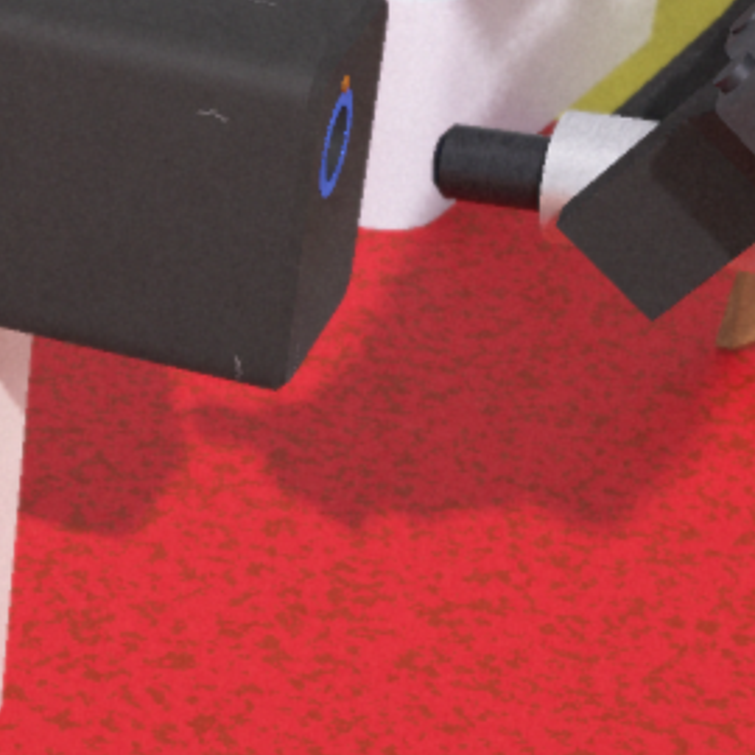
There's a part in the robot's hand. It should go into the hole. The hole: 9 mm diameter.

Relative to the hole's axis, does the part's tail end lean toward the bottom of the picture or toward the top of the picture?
Up

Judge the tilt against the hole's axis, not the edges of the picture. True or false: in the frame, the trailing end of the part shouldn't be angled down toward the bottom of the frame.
False

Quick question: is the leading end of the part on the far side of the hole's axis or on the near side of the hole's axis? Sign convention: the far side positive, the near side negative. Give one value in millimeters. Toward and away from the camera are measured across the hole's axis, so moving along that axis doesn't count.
-2

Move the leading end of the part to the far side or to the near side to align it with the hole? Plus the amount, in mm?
Far side, 2 mm

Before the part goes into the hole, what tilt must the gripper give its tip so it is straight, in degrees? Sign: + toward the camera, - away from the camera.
+7°

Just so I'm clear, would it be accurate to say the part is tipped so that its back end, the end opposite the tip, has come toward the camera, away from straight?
Yes
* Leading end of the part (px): (440, 159)
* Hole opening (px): (336, 143)
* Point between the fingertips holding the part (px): (622, 223)
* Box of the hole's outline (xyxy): [324, 104, 347, 181]
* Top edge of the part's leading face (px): (444, 133)
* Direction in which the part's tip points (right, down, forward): [-0.91, -0.19, 0.37]
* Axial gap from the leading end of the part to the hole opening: 12 mm
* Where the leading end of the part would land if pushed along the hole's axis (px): (334, 137)
